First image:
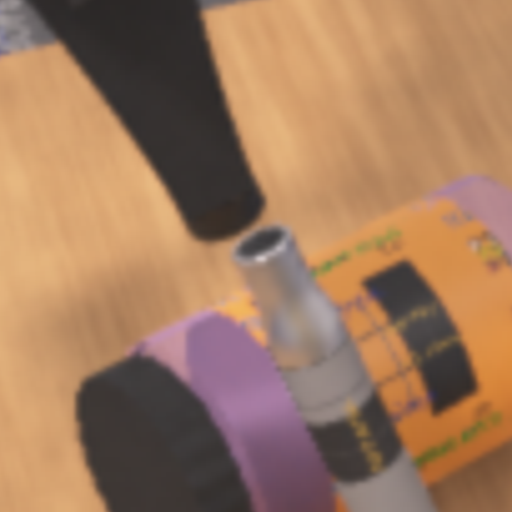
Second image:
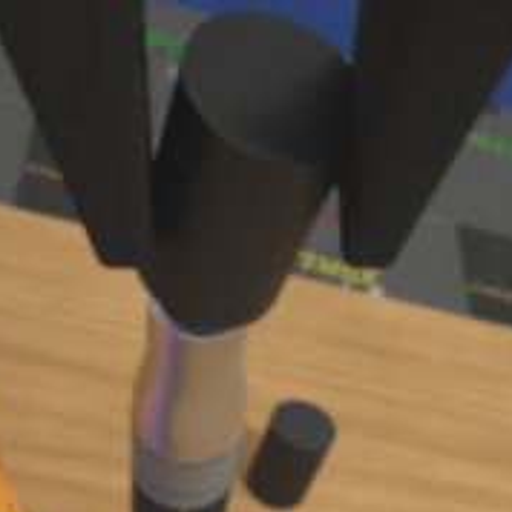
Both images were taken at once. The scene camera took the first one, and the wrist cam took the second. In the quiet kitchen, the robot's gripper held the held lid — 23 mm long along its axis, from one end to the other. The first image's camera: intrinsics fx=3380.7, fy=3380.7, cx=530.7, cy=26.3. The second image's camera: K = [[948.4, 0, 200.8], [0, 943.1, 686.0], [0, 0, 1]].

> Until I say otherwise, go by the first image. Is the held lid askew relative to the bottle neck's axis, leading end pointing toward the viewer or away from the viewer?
away
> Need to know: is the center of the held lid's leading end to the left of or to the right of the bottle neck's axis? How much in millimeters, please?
left, 3.8 mm
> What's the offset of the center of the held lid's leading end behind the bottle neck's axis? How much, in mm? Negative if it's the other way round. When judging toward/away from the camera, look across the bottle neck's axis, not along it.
-0.2
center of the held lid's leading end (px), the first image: (226, 214)
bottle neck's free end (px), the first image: (261, 242)
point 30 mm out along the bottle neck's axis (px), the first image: (202, 122)
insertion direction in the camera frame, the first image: [0.36, 0.83, 0.42]
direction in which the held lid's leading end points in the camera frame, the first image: [0.30, 0.76, 0.58]
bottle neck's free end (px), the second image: (201, 292)
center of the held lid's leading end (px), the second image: (207, 264)
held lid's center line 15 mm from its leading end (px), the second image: (248, 158)
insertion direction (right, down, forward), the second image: [-0.07, 0.28, 0.96]
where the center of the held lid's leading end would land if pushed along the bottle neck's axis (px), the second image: (201, 319)
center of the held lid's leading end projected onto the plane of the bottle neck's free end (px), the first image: (244, 251)
